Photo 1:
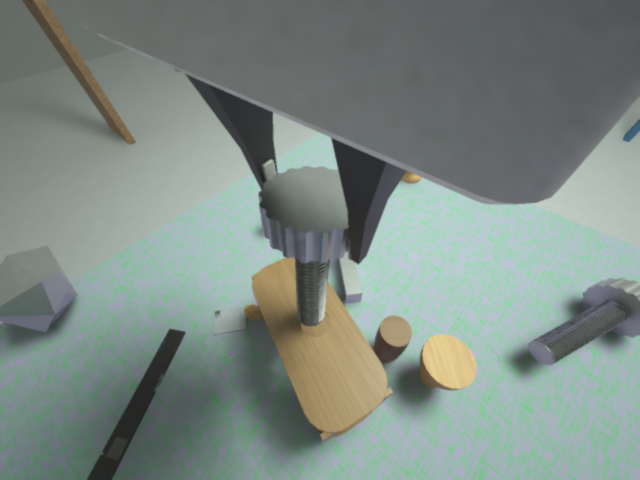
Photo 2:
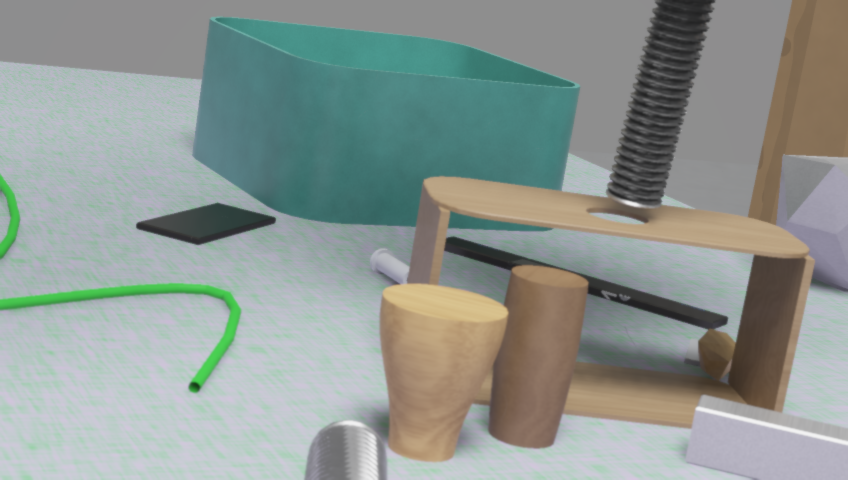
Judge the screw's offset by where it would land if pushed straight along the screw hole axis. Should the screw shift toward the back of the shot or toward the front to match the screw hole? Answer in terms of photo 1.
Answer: Toward the front

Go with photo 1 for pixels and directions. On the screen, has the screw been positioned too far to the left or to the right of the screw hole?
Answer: It has been positioned too far to the left.

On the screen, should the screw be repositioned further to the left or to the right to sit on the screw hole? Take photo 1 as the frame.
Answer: It should be repositioned further to the right.

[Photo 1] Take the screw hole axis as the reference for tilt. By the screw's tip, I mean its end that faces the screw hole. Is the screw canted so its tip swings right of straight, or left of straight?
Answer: Left

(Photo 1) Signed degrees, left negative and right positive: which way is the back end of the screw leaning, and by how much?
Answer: +6°

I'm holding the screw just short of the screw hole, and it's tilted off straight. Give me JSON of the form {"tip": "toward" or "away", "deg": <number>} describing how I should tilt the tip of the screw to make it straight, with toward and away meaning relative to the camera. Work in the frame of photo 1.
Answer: {"tip": "away", "deg": 4}

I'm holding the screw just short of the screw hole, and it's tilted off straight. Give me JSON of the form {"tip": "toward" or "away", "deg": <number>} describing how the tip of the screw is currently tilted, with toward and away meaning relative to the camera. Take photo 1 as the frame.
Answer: {"tip": "toward", "deg": 4}
